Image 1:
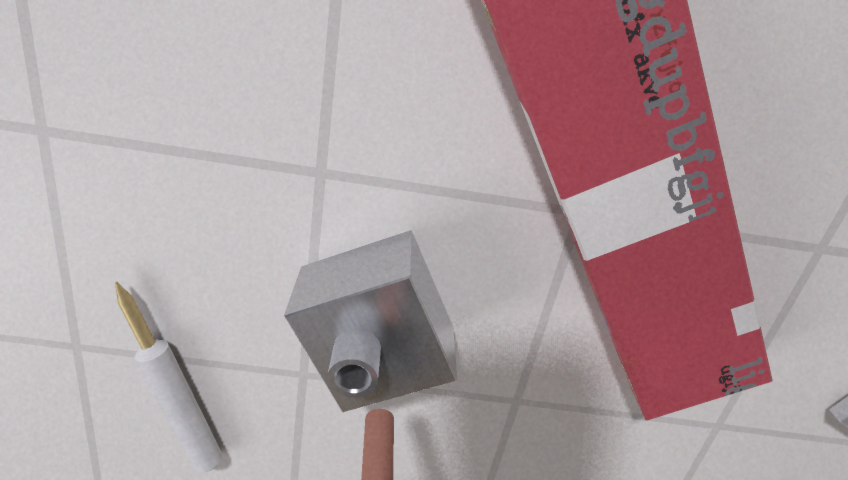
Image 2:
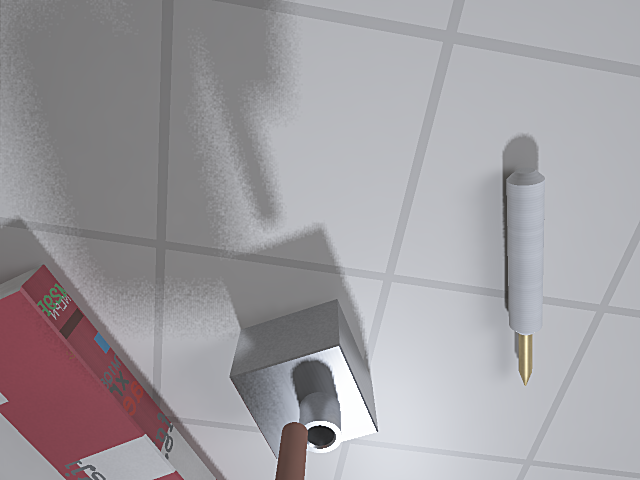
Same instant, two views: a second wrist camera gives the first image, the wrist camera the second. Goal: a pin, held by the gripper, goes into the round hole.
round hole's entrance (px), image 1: (352, 378)
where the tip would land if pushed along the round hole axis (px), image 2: (295, 417)
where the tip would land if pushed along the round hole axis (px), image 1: (381, 401)
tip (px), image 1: (379, 418)
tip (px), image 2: (294, 432)
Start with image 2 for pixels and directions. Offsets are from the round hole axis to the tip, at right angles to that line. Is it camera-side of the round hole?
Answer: Yes.
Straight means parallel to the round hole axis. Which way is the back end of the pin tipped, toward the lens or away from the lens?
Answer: Toward the lens
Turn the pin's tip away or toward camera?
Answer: toward
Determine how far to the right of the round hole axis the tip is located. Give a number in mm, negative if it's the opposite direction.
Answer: -5.5
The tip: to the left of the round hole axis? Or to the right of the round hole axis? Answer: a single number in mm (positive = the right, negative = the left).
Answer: -5.5
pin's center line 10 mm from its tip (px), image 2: (291, 468)
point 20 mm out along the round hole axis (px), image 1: (339, 465)
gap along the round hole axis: 4.4 mm
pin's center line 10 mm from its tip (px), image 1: (377, 464)
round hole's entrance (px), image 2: (320, 437)
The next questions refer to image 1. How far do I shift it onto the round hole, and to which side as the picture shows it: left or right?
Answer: 6.0 mm to the left
